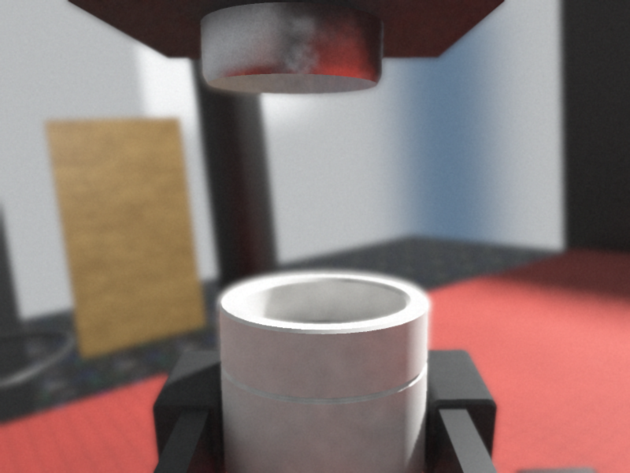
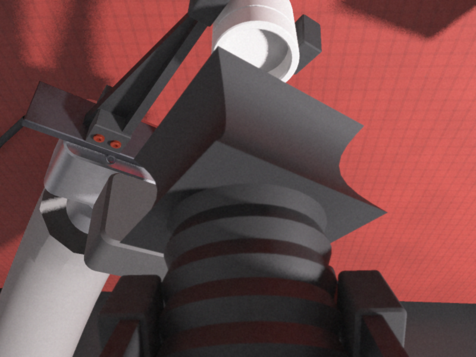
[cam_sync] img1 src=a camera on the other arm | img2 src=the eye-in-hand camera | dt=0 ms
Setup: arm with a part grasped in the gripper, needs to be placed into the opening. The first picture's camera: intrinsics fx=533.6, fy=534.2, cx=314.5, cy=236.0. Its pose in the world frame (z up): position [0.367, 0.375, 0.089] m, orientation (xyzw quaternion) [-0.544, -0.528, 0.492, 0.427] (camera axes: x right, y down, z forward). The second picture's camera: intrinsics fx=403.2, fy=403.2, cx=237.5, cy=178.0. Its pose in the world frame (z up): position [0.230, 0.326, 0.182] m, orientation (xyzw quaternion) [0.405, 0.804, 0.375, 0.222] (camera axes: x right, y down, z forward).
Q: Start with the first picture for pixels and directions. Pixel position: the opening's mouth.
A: (323, 296)
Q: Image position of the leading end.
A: (293, 85)
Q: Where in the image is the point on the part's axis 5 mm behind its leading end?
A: (292, 44)
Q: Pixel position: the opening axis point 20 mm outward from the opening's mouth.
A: (322, 150)
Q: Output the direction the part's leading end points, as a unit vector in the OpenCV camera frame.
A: [0.00, 0.99, 0.16]
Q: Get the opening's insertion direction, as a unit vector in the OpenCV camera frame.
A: [0.01, 0.99, 0.16]
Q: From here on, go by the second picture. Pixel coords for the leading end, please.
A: (243, 124)
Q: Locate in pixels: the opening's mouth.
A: (255, 61)
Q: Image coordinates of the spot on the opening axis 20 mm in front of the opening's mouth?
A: (257, 104)
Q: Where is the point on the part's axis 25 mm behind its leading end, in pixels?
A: (245, 198)
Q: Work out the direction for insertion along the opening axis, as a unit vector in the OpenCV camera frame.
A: [-0.01, -0.81, 0.59]
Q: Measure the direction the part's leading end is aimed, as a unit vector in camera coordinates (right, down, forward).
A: [-0.02, -0.81, 0.58]
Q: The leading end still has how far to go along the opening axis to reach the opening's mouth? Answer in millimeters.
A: 28.1 mm
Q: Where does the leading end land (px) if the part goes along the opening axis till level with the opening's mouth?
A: (241, 61)
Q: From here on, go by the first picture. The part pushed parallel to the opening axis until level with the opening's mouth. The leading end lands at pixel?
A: (296, 301)
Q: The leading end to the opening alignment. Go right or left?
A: right
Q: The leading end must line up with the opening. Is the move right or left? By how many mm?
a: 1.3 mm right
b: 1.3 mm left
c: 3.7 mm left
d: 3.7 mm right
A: d
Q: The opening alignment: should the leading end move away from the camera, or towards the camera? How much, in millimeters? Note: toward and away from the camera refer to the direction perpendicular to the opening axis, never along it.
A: 2.3 mm away
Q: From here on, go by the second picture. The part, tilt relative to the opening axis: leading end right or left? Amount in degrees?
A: 1° left
